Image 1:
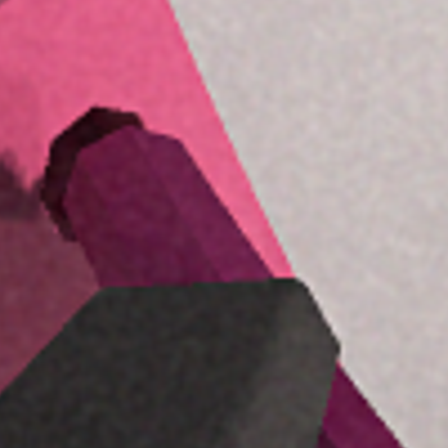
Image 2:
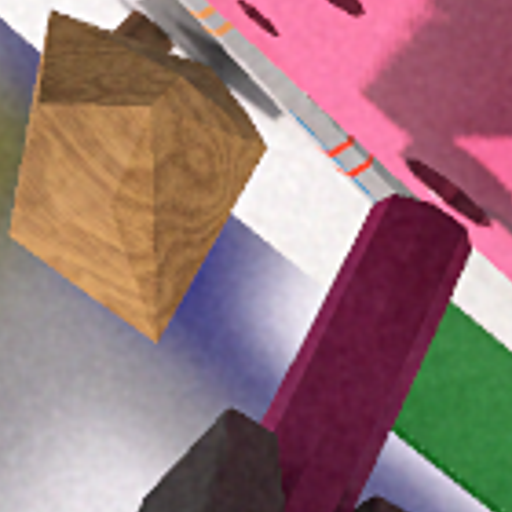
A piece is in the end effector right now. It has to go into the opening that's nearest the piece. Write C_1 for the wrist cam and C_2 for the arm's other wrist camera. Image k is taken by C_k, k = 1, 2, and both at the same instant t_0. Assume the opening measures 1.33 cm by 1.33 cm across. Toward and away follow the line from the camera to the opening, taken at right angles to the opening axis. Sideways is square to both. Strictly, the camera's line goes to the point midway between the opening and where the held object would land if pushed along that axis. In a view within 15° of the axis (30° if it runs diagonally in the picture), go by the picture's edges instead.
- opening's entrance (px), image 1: (101, 177)
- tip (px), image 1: (133, 194)
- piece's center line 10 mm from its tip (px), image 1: (160, 241)
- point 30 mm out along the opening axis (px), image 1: (307, 285)
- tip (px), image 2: (422, 226)
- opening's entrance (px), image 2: (448, 194)
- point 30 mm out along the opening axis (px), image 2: (294, 377)
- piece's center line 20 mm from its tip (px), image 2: (357, 362)
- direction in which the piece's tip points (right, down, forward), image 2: [0.43, -0.70, 0.57]
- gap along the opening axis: 5 mm
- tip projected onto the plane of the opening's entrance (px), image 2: (448, 194)
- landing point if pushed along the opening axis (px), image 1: (102, 176)
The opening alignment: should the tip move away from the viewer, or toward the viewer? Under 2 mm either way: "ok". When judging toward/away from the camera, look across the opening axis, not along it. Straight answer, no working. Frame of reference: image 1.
ok
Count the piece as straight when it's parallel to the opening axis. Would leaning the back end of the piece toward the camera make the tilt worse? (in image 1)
Yes
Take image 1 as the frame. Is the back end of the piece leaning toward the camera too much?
Yes
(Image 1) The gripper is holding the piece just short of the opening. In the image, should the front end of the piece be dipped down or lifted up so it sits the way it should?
down
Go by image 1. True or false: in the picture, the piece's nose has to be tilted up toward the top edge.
False
